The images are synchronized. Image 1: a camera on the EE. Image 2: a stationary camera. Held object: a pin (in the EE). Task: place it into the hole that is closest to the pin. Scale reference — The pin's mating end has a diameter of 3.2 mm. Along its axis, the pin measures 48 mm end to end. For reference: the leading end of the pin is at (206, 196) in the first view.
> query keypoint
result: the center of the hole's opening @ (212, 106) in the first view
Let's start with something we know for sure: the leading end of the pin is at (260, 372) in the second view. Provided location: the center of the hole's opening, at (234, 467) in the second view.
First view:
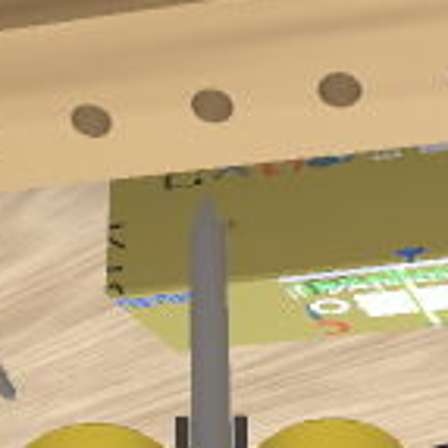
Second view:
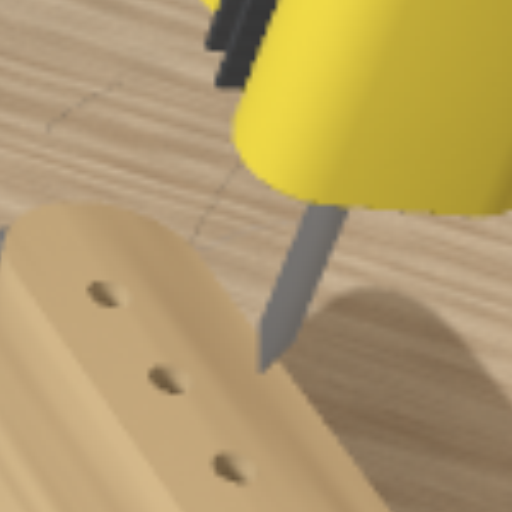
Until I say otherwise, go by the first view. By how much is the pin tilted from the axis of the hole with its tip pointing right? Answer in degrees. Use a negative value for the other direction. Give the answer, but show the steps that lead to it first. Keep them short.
Tip at (206, 196)
20 mm back along its center line: (210, 374)
If it were straight, that would be at (172, 372)
The difference has a component of 37.4 px right
At about 12.39 px/mm, that's 37.4 / 12.39 = 3.0 mm
Its rear end leans asin(3.0 / 20) = 9° that way, so its tip points left
So: -9
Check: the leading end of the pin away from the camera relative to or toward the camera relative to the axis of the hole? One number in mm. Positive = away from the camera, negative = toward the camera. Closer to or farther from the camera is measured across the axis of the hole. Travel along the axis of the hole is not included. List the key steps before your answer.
The first view: tip at (206, 196), hole at (212, 106)
The second view: tip at (260, 372), hole at (234, 467)
Let g be the gap along the axis, d the offset away from the first view's camera, and s the offset to the right in the first view
s ≈ 1.1 mm
In the first view it looks 7.5 mm out along the axis: 0.66 g + 0.75 d = 7.5
In the second view it looks 7.8 mm out along the axis: 0.81 g - 0.15 d - 0.57 s = 7.8
Solving: g = 10.5 mm, d = 0.7 mm
So: 0.7
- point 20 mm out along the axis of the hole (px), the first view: (179, 268)
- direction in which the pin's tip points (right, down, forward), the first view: [-0.01, -0.85, 0.53]
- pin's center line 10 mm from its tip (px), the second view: (296, 285)
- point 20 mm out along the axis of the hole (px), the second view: (297, 271)
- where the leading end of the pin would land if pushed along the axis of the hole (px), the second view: (227, 474)
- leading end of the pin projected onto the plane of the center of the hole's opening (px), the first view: (222, 114)
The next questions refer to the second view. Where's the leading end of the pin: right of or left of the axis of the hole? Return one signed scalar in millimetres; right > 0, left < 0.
-0.4
